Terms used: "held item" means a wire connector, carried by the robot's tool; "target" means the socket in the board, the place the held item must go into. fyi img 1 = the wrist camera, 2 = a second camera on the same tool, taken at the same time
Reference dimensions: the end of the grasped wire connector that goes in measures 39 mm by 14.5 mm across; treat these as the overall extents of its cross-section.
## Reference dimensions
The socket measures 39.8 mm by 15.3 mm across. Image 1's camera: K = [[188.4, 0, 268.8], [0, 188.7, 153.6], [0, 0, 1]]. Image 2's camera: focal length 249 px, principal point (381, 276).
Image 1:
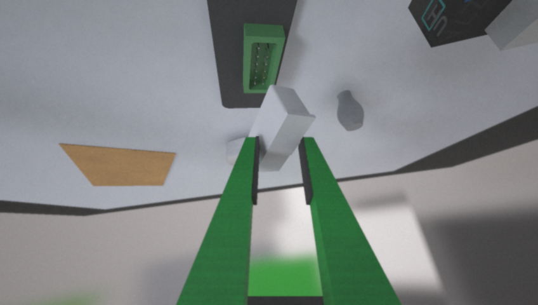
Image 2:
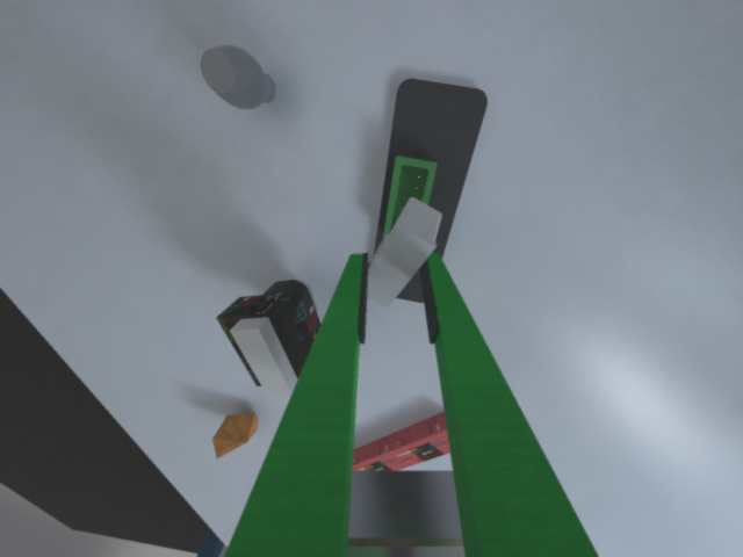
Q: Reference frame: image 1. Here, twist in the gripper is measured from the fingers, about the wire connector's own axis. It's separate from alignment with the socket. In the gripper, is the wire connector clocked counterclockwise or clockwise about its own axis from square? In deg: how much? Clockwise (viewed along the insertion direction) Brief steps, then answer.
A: Across its leading end, its midline runs from (256, 115) to (279, 118)
Square in the fingers, that would run from (256, 119) to (280, 114)
So it's rolled about 23° clockwise
Answer: 23° clockwise
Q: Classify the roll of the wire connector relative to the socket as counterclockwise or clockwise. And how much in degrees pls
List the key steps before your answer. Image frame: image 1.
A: Across its leading end, its midline runs from (256, 115) to (279, 118)
Matched to the socket, that would run from (256, 118) to (280, 115)
So it's rolled about 18° clockwise
Answer: 18° clockwise
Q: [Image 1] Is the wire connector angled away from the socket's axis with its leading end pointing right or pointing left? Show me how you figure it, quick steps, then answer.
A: Leading end at (268, 117)
20 mm back along its center line: (280, 143)
If it were straight, that would be at (273, 149)
The difference has a component of 7.9 px right
At about 1.95 px/mm, that's 7.9 / 1.95 = 4.1 mm
Its rear end leans asin(4.1 / 20) = 12° that way, so its leading end points left
Answer: left
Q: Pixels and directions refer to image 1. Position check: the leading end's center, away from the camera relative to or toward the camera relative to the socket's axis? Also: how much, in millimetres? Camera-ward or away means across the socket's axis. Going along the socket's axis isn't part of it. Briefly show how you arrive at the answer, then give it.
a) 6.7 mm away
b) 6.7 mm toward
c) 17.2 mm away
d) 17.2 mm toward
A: Image 1: leading end at (268, 117), socket at (261, 69)
Image 2: leading end at (405, 239), socket at (408, 203)
Let g be the gap along the axis, d the offset away from image 1's camera, and s the offset to the right in image 1
s ≈ 0.1 mm
In image 1 it looks 24.5 mm out along the axis: 0.71 g + 0.7 d = 24.5
In image 2 it looks 15.1 mm out along the axis: 0.21 g - 0.96 d + 0.17 s = 15.1
Solving: g = 41.1 mm, d = -6.7 mm
Answer: b
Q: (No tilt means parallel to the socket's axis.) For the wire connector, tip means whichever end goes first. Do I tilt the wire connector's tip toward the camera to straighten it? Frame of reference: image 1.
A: Yes.
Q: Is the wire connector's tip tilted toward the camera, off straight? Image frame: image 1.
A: No.
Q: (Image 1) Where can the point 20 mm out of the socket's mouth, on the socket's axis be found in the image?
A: (264, 94)
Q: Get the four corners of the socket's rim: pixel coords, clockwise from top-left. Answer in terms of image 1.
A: (251, 42), (278, 43), (268, 89), (248, 89)
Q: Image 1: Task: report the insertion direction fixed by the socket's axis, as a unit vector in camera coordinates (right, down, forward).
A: [-0.13, -0.93, 0.35]
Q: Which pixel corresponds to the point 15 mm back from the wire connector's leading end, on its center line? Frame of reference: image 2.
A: (396, 260)
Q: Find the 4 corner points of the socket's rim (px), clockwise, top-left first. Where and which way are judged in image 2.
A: (401, 164), (429, 169), (413, 238), (389, 234)
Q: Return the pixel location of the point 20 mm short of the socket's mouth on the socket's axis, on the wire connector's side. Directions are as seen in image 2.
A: (406, 212)
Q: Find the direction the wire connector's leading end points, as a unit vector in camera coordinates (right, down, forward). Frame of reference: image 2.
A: [0.30, -0.66, 0.69]
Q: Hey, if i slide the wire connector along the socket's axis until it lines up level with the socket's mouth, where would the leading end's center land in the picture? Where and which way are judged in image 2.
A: (408, 215)
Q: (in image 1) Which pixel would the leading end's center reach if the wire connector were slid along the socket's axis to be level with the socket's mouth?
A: (260, 61)
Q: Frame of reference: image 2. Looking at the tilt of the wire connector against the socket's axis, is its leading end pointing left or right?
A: right
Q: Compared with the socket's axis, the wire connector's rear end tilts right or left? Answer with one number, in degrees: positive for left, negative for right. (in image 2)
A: +11
